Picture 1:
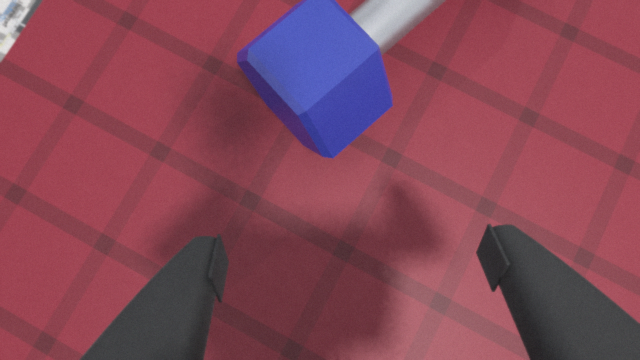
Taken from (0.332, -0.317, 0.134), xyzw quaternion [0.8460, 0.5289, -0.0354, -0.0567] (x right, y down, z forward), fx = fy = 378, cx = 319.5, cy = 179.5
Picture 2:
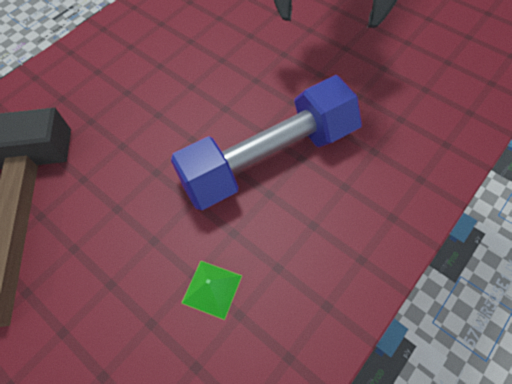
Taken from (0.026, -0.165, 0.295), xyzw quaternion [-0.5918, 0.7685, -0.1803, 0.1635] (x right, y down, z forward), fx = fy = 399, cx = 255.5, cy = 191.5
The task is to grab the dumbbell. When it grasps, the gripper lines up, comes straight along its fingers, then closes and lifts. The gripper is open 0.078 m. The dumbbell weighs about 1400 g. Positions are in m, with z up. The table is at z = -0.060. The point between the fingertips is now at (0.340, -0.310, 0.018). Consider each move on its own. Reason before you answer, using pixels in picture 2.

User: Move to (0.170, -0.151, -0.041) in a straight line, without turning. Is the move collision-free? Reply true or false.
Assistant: Path of the gripper's tip: (329, 23) to (216, 234)
Height above the table: 0.078 m to 0.019 m
After 0.064 m, a finger hits the dumbbell at (341, 80).
Answer: false

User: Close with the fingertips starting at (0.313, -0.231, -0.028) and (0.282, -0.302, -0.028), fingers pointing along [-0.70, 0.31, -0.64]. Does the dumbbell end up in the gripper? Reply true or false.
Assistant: Open fingertips: (261, 90) and (335, 98)
Their height above the table: 0.032 m
Way in: a finger hits the dumbbell at (337, 81).
Answer: false
